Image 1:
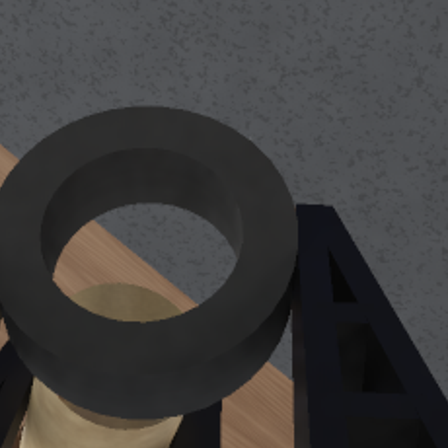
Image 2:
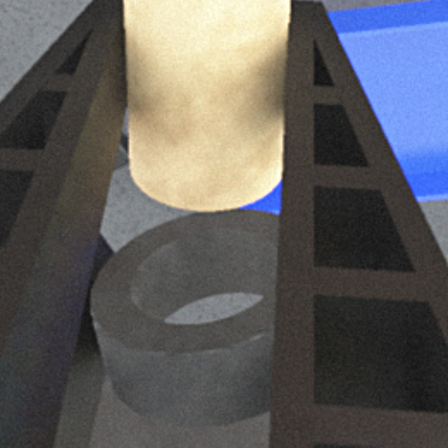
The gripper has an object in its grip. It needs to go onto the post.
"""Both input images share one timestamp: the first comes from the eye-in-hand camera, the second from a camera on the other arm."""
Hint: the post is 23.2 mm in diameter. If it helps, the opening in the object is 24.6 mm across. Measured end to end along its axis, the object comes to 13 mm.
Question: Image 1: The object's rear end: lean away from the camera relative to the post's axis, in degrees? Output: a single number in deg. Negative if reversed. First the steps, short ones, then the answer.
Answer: Leading end at [146, 282]
10 mm back along its center line: [142, 243]
If it were straight, that would be at [160, 242]
The difference has a component of 5.3 px towards the camera
At about 6.82 px/mm, that's 5.3 / 6.82 = 0.8 mm
Its rear end leans asin(0.8 / 10) = 5° that way, so its leading end points away from the camera
So: -5
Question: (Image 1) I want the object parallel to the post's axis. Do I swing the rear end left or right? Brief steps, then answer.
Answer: Leading end at [146, 282]
10 mm back along its center line: [142, 243]
If it were straight, that would be at [160, 242]
The difference has a component of 16.3 px left
At about 8.13 px/mm, that's 16.3 / 8.13 = 2.0 mm
Its rear end leans asin(2.0 / 10) = 12° that way, so its leading end points right
So: Right
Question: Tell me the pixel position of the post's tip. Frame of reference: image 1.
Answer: [122, 353]
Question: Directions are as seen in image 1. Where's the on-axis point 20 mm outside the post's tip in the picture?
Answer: [145, 284]
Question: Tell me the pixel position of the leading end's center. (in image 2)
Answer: [205, 273]
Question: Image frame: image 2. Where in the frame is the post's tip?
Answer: [206, 163]
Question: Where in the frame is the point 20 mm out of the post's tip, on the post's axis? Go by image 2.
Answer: [206, 268]
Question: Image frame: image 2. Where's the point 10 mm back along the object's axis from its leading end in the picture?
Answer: [217, 325]
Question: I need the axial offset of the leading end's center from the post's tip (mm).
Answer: 20.9 mm
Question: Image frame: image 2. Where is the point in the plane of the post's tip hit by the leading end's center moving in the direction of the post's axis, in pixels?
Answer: [206, 164]
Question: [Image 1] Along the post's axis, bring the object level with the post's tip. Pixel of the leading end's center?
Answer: [122, 355]
